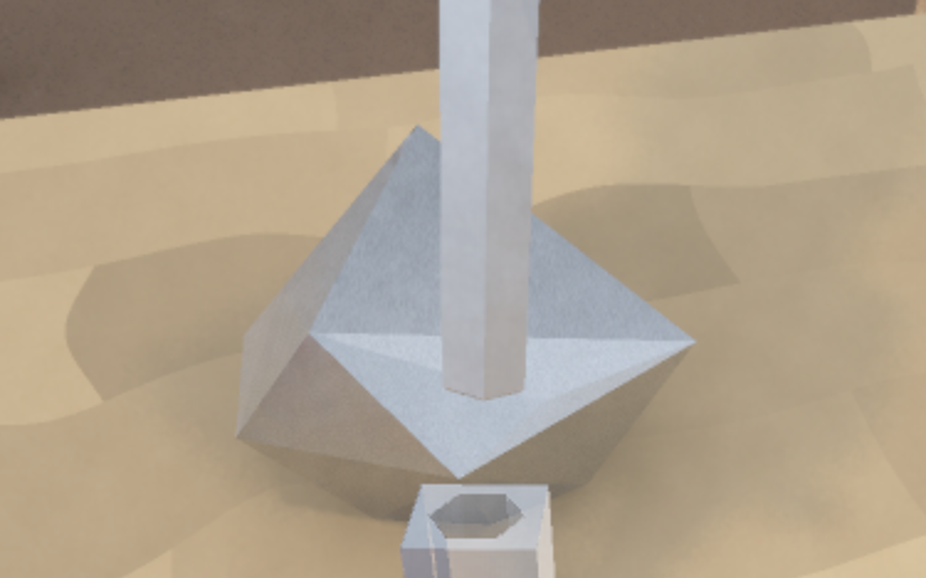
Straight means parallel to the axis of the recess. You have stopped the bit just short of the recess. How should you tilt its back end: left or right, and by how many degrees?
Left, 6°
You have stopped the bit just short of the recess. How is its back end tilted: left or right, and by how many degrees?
Right, 6°
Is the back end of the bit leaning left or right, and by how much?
Right, 6°
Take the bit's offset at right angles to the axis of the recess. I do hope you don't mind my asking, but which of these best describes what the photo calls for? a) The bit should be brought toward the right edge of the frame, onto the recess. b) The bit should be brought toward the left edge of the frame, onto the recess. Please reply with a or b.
b
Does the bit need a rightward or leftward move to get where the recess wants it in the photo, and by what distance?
Leftward, 2 mm
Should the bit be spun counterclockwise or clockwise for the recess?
Counterclockwise
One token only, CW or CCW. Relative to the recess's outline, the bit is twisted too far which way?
CW
